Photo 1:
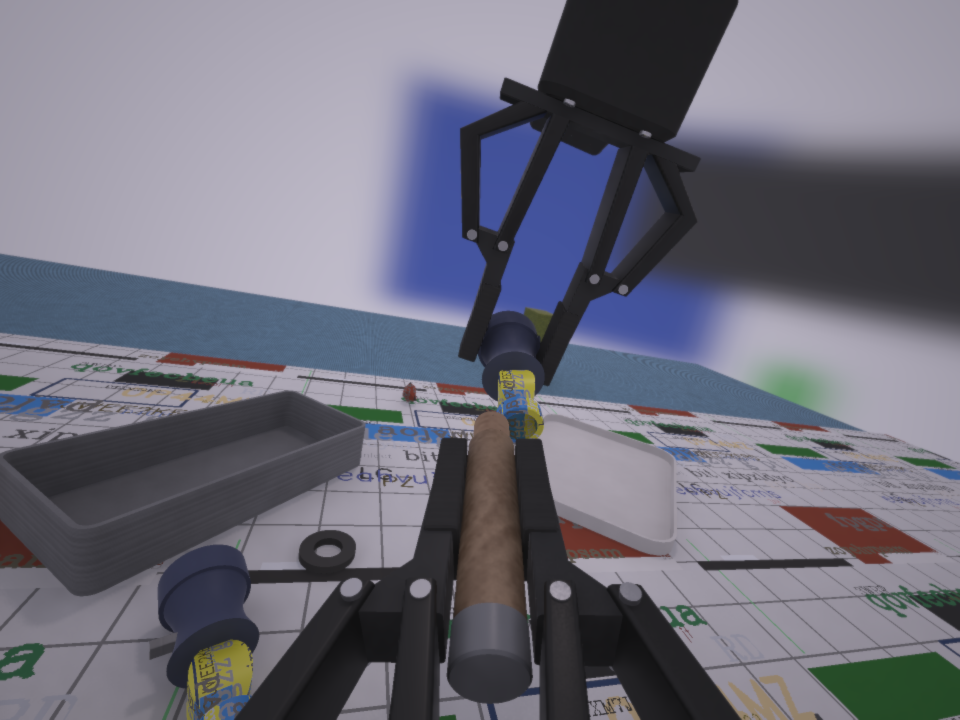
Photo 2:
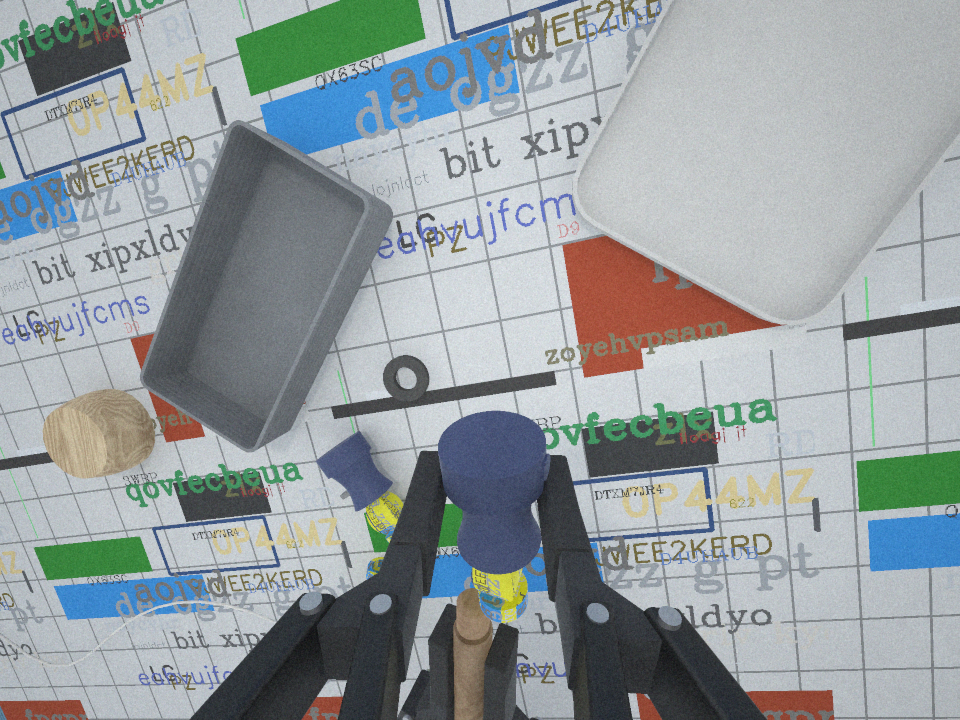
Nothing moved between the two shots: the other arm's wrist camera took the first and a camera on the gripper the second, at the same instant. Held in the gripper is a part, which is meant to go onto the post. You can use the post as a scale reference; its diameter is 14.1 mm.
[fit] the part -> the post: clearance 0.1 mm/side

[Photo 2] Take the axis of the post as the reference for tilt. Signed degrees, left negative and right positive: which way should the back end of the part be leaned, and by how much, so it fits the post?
+5°

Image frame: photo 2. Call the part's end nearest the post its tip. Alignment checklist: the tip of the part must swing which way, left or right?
left

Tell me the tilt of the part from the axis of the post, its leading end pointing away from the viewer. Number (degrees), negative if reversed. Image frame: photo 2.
6

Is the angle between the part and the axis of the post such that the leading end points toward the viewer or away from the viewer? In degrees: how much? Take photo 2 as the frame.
away, 6°

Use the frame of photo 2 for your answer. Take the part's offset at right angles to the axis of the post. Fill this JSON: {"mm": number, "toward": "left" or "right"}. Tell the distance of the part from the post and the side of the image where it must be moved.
{"mm": 12.4, "toward": "left"}

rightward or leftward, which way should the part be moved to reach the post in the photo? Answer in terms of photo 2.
leftward
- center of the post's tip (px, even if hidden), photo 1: x=491, y=423
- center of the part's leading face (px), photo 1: x=520, y=427
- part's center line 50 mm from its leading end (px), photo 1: x=511, y=365
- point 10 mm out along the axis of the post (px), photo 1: x=491, y=411
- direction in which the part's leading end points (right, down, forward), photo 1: [0.03, 0.51, -0.86]
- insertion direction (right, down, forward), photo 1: [-0.02, 0.40, -0.92]
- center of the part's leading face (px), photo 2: x=503, y=598
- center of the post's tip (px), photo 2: x=473, y=599
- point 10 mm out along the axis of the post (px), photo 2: x=473, y=581
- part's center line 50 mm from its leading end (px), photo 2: x=496, y=509
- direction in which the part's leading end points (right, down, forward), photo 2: [0.07, 0.89, 0.46]
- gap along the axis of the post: 2.4 mm
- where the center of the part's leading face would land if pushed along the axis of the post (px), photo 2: x=503, y=602
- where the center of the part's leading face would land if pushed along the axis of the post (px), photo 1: x=520, y=430

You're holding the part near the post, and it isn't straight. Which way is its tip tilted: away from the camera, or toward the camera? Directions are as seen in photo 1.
away

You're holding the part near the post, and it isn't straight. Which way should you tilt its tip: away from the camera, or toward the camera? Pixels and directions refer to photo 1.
toward

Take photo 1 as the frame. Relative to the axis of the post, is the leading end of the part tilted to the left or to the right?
right
